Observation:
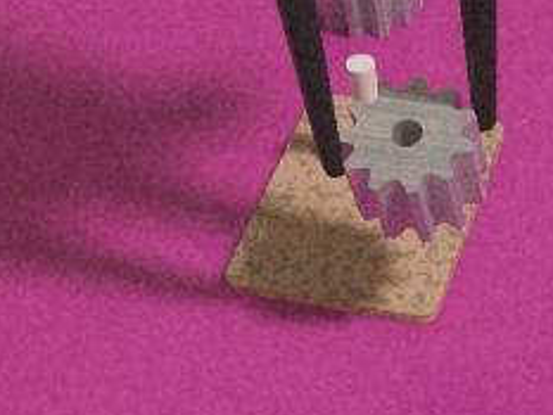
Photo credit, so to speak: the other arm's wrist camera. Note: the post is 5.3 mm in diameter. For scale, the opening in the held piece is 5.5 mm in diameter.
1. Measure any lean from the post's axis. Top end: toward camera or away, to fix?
away
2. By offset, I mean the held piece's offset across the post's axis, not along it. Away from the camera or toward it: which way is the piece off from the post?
toward
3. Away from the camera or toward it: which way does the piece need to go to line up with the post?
away
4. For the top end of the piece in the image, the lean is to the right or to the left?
left
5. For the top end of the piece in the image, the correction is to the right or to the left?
right
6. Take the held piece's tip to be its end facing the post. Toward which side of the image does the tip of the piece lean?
Right
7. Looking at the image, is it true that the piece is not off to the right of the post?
No
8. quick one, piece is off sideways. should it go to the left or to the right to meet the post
to the left
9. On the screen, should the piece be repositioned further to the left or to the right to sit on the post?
It should be repositioned further to the left.
